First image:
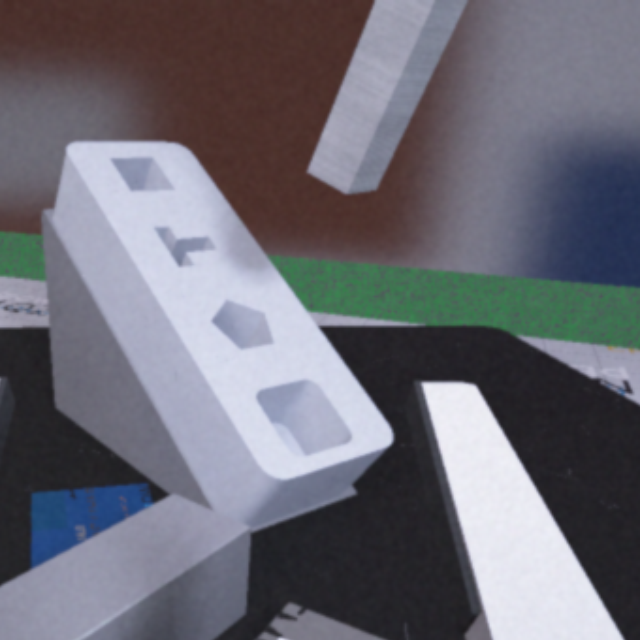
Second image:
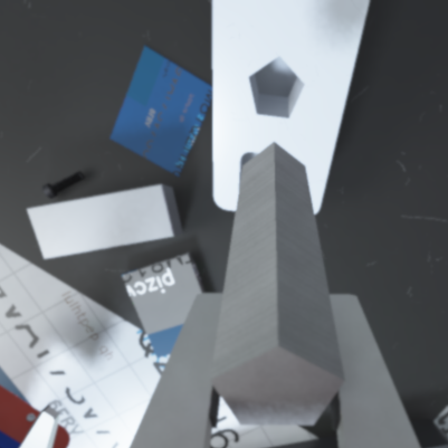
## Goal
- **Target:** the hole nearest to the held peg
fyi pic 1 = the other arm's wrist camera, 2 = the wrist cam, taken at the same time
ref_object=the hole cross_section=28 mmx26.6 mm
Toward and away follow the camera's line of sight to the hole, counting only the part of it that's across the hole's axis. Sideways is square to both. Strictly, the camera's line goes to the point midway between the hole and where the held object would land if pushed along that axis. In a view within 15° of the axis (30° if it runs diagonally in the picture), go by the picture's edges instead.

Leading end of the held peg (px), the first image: (339, 175)
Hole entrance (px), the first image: (243, 325)
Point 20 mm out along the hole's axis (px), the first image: (263, 288)
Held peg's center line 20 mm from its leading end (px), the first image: (367, 112)
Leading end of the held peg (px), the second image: (274, 176)
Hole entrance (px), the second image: (275, 90)
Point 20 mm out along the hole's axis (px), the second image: (275, 106)
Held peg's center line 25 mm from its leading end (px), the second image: (274, 204)
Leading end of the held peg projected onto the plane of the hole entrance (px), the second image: (275, 102)
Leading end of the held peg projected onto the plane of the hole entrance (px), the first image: (250, 333)

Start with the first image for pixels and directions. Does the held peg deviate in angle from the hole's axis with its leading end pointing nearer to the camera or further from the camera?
Nearer

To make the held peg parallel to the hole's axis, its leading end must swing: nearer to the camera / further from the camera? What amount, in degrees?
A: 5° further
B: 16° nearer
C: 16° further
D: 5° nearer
A

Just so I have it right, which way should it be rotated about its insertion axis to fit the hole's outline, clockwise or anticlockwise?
Clockwise

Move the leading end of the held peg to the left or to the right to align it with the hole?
Left

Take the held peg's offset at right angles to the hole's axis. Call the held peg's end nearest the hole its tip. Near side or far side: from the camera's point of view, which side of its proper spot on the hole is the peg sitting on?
Near side

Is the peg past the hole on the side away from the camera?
No
